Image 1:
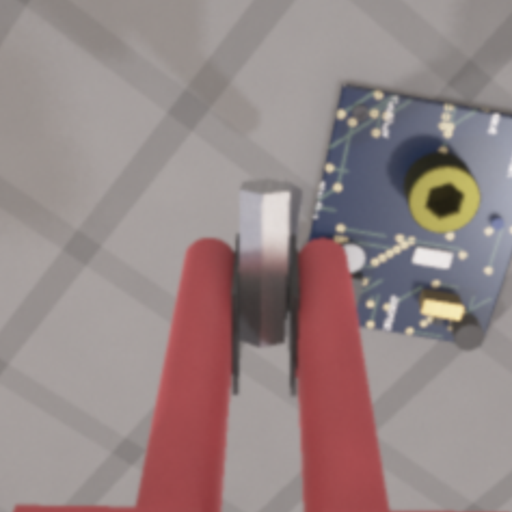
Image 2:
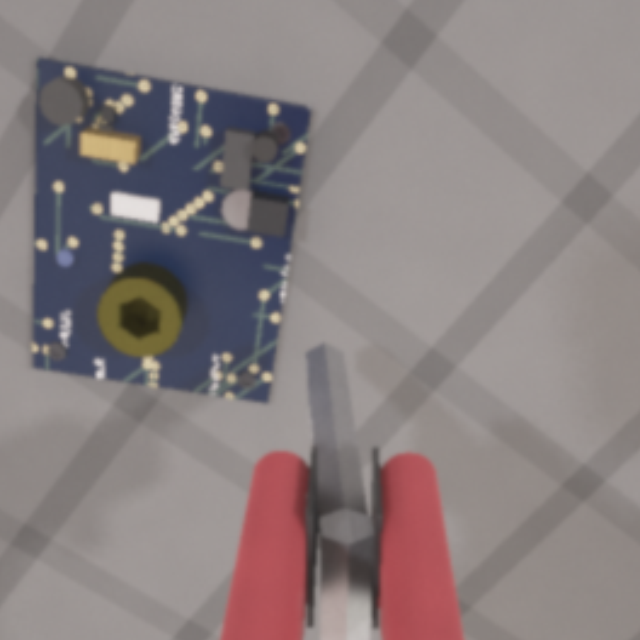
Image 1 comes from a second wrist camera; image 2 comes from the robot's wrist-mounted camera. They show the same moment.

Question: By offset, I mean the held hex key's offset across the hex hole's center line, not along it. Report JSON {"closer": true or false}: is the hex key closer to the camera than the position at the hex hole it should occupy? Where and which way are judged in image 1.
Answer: {"closer": true}

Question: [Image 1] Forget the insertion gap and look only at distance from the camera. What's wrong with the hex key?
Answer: Too close to the camera.

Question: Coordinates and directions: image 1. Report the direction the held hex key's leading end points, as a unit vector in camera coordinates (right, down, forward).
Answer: [0.09, -0.38, 0.92]

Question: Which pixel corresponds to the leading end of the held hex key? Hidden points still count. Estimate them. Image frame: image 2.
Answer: (324, 360)

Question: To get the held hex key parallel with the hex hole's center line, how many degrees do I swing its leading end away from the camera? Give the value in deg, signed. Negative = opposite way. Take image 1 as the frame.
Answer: -5

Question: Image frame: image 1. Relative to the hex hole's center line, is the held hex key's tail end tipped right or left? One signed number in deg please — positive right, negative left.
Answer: -2

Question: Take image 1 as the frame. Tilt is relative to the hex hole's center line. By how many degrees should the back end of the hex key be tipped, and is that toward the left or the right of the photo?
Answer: 2°, toward the right.

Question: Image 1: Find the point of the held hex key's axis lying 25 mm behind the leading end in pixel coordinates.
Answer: (278, 236)

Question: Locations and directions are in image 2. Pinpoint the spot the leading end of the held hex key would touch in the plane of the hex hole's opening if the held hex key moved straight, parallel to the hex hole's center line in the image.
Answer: (324, 340)

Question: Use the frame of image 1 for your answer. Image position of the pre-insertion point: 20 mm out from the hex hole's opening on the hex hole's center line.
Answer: (459, 236)

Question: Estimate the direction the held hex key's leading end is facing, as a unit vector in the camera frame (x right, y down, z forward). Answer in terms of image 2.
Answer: [-0.07, -0.56, 0.83]

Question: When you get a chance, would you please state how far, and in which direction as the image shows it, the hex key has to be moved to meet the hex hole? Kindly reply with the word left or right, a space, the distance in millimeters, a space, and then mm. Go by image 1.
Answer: right 35 mm

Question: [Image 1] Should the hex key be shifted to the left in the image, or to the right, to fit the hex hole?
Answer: It should be shifted to the right.

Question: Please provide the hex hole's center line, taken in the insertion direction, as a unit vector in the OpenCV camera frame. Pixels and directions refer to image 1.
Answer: [0.03, -0.44, 0.90]

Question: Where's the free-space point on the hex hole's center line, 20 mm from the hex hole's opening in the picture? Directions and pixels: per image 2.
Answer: (120, 357)

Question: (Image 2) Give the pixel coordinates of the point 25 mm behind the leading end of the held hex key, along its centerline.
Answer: (331, 426)

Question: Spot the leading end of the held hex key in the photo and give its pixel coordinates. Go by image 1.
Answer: (286, 197)

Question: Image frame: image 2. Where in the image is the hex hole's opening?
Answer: (138, 319)

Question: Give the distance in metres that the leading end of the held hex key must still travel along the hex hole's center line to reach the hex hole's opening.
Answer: 0.011 m

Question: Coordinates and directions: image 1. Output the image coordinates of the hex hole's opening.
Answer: (444, 201)

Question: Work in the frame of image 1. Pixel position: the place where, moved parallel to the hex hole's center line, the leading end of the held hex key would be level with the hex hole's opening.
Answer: (286, 180)

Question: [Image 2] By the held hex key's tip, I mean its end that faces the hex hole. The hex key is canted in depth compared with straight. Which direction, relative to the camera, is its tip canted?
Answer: Toward the camera

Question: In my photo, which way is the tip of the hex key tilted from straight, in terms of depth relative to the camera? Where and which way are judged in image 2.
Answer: Toward the camera
